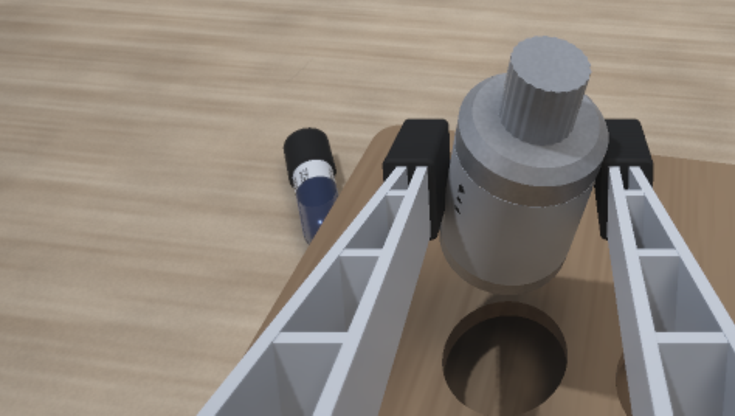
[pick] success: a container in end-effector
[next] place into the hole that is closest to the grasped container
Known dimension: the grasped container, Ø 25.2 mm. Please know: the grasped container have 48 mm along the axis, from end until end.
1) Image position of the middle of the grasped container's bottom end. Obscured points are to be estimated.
[503, 240]
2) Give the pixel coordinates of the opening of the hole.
[505, 354]
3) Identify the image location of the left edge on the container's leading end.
[448, 239]
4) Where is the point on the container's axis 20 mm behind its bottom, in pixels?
[520, 176]
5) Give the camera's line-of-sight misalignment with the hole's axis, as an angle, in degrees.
33.5
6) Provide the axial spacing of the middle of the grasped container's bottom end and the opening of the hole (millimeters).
27.9
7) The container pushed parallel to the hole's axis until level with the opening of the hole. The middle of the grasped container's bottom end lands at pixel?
[507, 329]
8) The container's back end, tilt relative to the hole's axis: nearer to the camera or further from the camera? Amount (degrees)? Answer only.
8.8° nearer
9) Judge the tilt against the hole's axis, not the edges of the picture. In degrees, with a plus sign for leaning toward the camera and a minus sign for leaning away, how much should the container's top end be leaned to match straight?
-8.8°
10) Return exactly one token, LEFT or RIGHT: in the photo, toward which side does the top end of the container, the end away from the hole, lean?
RIGHT
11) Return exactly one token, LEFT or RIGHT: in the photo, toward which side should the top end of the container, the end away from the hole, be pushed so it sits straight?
LEFT
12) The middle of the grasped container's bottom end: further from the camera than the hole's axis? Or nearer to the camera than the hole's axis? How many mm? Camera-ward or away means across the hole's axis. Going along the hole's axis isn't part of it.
6.0 mm further
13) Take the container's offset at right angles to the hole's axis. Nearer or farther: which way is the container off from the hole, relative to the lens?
Farther
